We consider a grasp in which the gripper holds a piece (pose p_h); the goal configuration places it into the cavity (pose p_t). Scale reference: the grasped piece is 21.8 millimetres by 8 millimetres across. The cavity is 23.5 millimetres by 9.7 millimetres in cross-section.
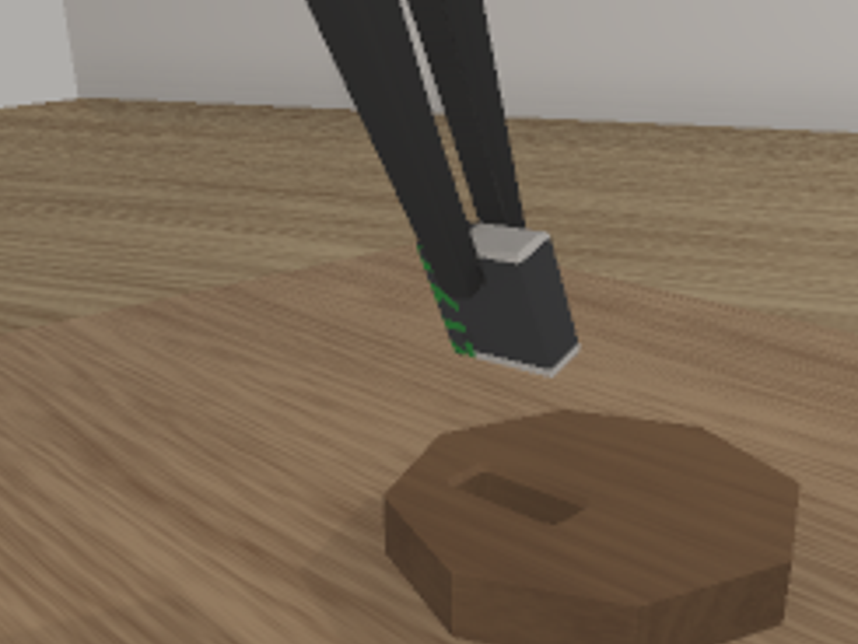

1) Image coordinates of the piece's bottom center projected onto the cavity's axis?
x=519, y=349

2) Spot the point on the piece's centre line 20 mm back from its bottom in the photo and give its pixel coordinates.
x=484, y=252

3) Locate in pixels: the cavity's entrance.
x=517, y=491

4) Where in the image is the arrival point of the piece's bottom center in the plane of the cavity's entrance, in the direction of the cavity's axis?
x=514, y=498

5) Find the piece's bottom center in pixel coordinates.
x=516, y=354

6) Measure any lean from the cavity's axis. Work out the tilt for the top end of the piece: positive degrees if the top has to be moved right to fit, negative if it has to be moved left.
+15.2°

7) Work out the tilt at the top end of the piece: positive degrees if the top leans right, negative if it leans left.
-15.2°

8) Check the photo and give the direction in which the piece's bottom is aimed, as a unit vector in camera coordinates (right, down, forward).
[0.28, 0.74, 0.61]

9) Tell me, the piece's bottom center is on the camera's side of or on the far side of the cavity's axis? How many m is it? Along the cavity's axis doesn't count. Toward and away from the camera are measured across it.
Camera's side, 0.0026 m

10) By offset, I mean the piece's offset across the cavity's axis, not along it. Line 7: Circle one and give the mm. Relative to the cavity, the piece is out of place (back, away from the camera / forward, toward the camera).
Forward, toward the camera, 2.6 mm

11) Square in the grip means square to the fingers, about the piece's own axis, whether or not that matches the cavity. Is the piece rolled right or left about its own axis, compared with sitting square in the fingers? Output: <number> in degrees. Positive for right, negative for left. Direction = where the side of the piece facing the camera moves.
-9.2

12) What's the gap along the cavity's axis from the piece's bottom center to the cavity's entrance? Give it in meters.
0.0270 m

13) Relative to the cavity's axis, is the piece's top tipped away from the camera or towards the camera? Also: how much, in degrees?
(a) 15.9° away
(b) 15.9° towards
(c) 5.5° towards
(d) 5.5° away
b

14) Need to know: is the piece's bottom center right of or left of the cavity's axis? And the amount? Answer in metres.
Left, 0.0005 m

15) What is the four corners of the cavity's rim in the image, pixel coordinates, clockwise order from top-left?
x=451, y=481, x=485, y=464, x=586, y=502, x=552, y=522

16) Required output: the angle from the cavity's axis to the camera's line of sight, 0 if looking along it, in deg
62.9°
